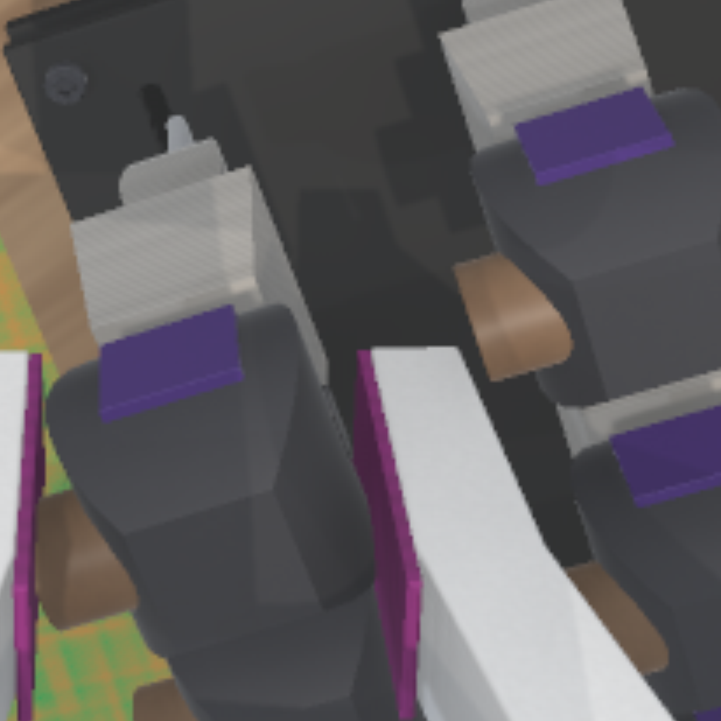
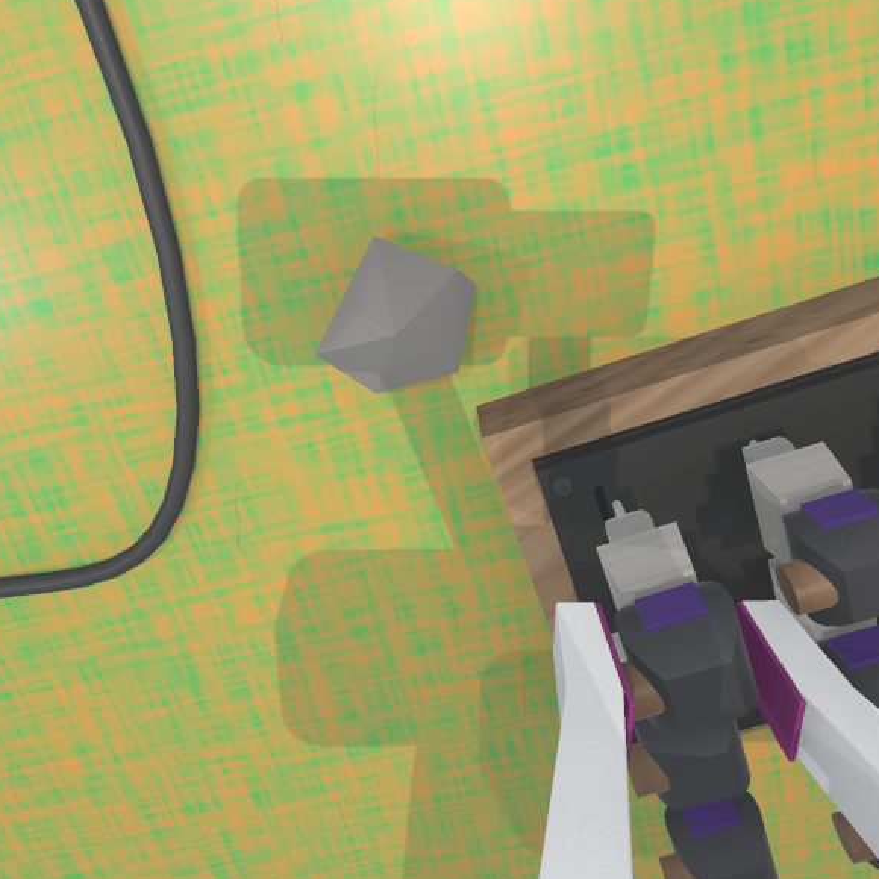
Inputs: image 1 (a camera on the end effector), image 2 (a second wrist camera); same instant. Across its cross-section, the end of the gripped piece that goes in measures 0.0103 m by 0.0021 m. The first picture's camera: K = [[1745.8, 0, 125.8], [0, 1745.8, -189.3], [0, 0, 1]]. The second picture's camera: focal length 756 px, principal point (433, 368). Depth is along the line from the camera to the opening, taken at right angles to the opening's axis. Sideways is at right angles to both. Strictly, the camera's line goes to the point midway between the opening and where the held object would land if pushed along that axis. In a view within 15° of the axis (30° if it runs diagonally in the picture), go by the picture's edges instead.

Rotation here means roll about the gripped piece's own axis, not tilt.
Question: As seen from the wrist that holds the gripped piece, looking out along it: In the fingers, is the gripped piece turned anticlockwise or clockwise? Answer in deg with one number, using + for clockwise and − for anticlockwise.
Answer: -20
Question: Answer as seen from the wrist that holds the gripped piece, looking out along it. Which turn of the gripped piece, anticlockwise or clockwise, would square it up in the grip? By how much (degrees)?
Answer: clockwise, 20 degrees
